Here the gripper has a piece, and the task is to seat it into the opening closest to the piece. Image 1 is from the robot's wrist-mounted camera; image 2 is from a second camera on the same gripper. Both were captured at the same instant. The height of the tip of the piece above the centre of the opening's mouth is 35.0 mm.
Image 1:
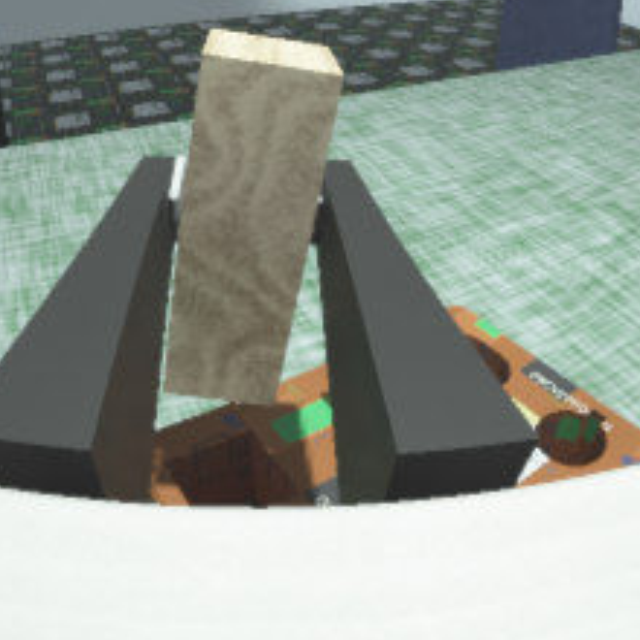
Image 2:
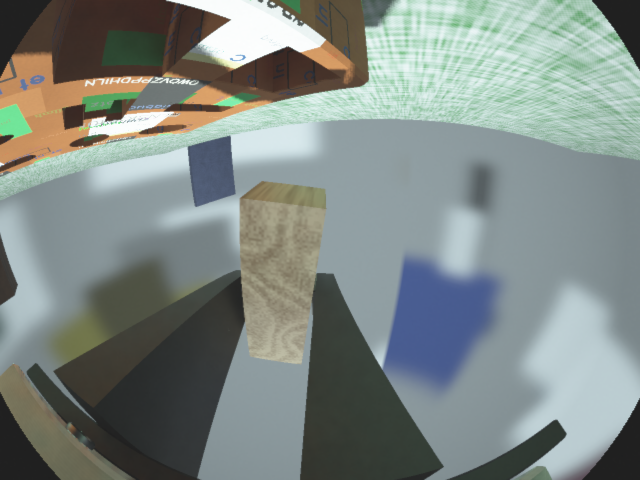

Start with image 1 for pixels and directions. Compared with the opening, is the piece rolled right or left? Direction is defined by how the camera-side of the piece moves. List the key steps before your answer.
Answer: Across its tip, its midline runs from (168, 358) to (272, 371)
Matched to the opening, that would run from (172, 375) to (265, 355)
So it's rolled about 28° left
So: left

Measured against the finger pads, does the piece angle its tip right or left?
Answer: left

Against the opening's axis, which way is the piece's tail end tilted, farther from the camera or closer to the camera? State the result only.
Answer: farther

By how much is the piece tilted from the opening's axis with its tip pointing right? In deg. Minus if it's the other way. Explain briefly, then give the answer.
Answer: Tip at (220, 365)
50 mm back along its center line: (252, 161)
If it were straight, that would be at (205, 165)
The difference has a component of 48.6 px right
At about 5.34 px/mm, that's 48.6 / 5.34 = 9.1 mm
Its tail end leans asin(9.1 / 50) = 10° that way, so its tip points left
So: -10

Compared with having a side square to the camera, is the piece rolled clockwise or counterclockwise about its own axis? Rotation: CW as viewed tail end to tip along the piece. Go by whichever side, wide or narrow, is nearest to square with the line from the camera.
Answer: counterclockwise

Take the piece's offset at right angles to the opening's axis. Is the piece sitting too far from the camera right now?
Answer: Yes
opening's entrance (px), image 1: (230, 479)
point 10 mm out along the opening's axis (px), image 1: (228, 455)
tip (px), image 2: (288, 192)
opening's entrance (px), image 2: (278, 75)
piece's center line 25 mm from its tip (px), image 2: (282, 260)
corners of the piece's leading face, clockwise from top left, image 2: (239, 198), (261, 181), (325, 188), (326, 209)
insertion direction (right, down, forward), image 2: [-0.03, -0.93, -0.35]
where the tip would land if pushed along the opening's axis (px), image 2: (283, 82)
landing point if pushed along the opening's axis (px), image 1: (230, 460)
